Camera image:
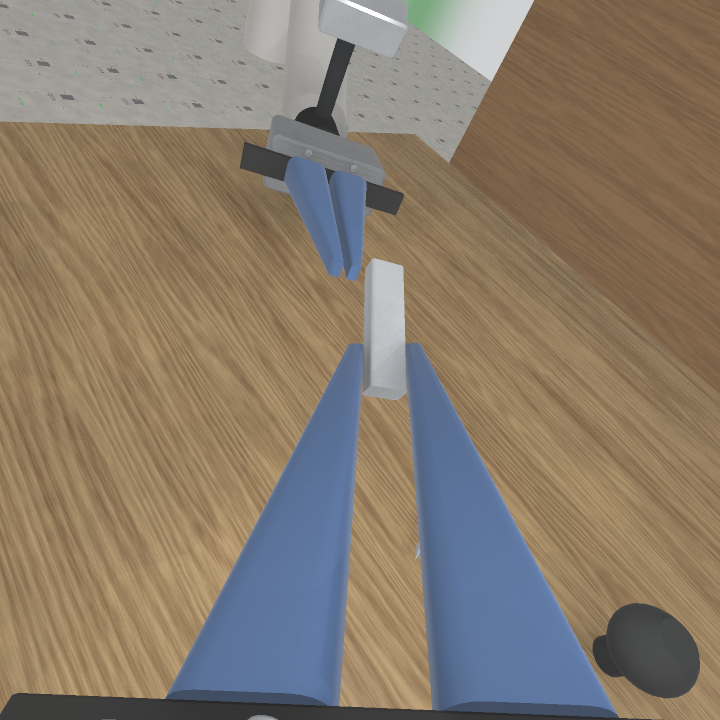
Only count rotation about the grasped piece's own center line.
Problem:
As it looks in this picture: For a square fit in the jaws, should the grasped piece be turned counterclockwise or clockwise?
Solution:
counterclockwise

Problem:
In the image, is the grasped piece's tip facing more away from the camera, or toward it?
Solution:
away

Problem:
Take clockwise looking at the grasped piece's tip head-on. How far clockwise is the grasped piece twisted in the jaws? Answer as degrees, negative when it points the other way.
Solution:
-24

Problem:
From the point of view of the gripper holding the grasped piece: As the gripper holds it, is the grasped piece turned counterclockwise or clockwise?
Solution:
clockwise
